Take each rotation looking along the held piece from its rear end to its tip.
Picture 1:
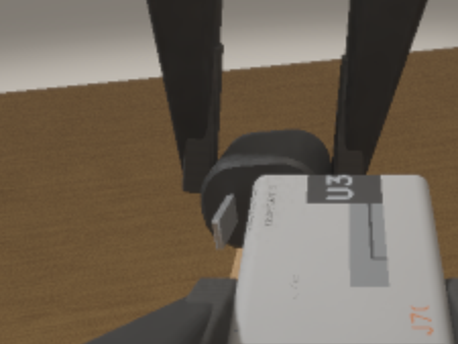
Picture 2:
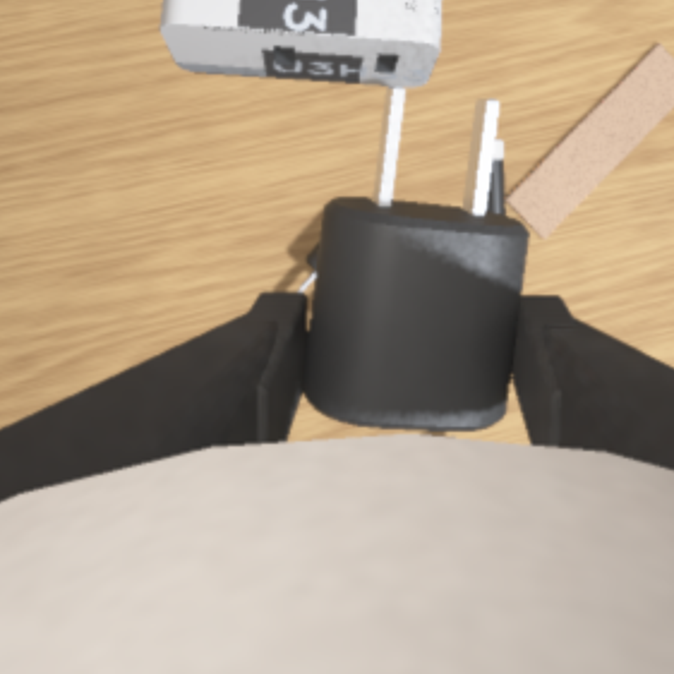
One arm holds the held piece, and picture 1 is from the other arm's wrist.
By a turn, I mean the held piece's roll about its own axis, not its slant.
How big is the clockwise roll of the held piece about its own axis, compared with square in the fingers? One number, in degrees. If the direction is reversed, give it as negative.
11

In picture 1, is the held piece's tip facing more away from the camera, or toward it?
toward
